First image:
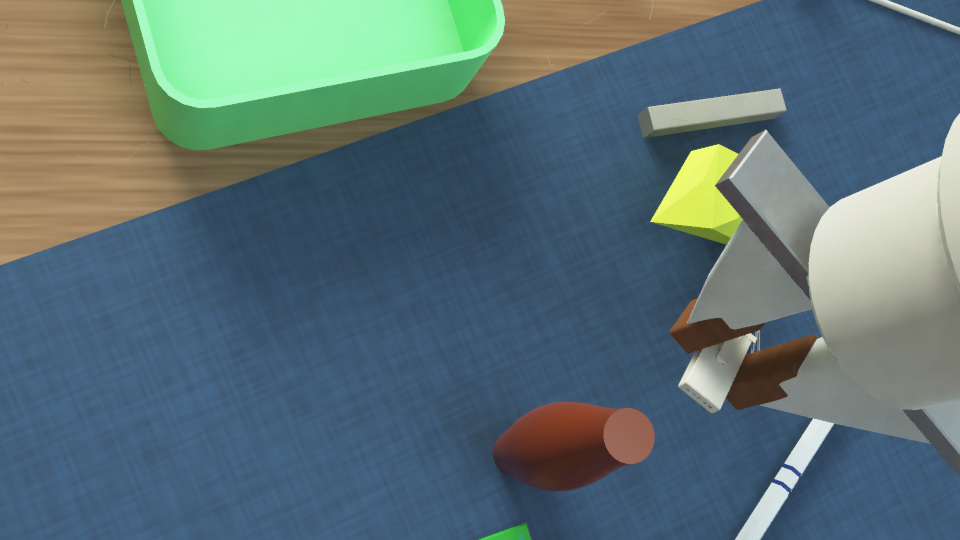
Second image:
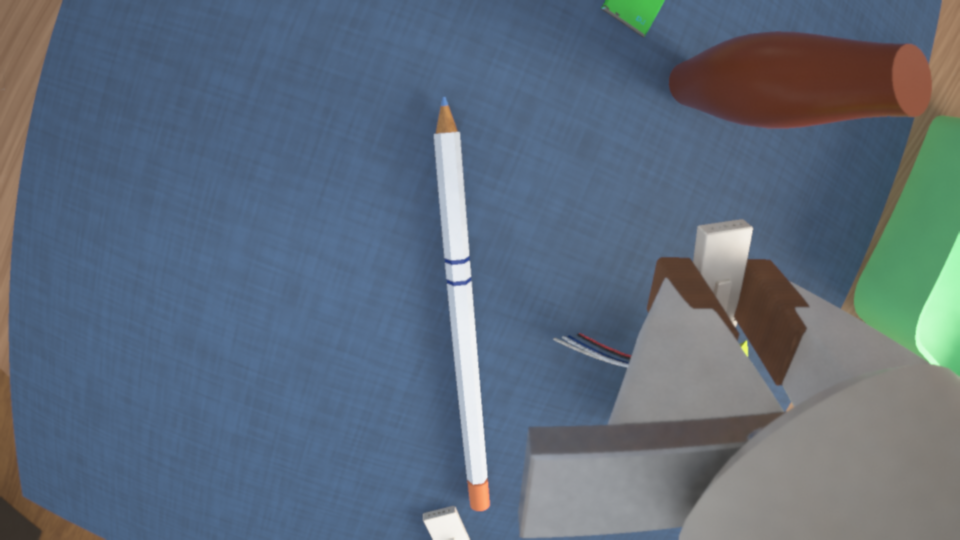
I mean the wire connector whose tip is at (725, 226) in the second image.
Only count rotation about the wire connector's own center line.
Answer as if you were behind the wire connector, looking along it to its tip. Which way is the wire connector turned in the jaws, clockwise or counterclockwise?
Clockwise
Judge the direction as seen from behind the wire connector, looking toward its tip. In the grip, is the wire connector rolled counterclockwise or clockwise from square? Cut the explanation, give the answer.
Clockwise
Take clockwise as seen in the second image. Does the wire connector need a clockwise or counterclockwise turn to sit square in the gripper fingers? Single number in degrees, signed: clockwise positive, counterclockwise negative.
+8.3
